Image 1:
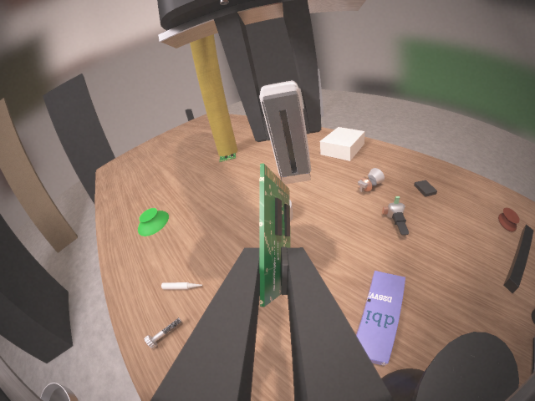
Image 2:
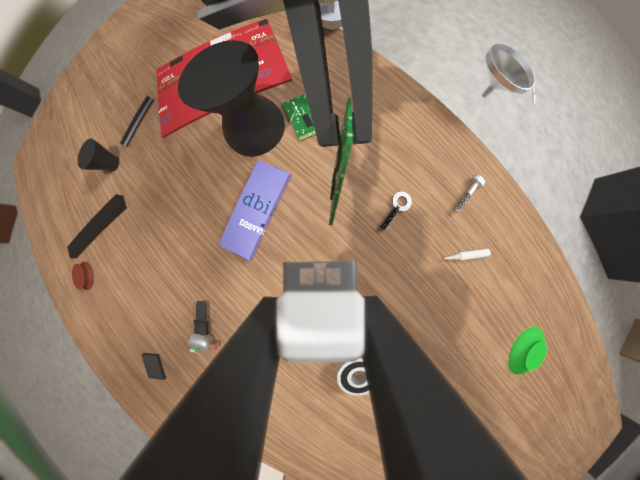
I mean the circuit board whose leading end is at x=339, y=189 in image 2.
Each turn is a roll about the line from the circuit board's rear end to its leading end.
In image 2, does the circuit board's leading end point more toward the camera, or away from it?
toward
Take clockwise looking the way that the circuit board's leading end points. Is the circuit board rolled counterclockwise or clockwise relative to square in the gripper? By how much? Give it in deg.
counterclockwise, 18 degrees
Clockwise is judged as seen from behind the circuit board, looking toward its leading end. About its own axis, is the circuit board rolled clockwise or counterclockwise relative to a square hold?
counterclockwise
